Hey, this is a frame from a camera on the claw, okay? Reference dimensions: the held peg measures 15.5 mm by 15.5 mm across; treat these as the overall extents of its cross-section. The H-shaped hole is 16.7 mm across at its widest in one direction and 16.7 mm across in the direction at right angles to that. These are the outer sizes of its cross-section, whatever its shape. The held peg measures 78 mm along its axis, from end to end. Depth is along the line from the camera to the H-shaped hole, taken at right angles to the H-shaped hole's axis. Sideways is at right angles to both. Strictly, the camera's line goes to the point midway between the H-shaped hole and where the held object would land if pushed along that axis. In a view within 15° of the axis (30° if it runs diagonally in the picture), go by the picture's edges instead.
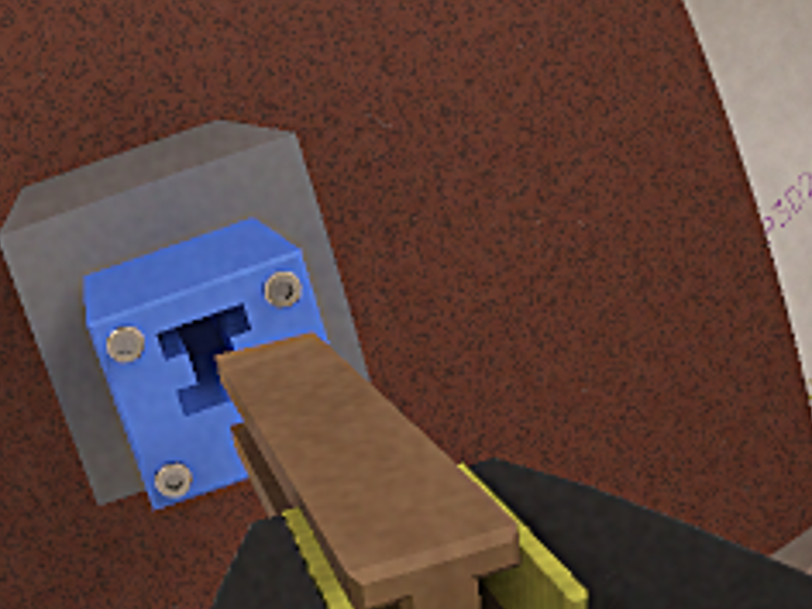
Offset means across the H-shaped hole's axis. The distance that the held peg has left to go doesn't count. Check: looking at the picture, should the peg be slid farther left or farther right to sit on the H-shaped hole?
Farther left
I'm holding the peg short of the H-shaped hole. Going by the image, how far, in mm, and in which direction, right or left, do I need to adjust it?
6.0 mm, left
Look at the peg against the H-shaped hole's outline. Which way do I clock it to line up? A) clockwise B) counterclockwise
B
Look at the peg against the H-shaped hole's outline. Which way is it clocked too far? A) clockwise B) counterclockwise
A
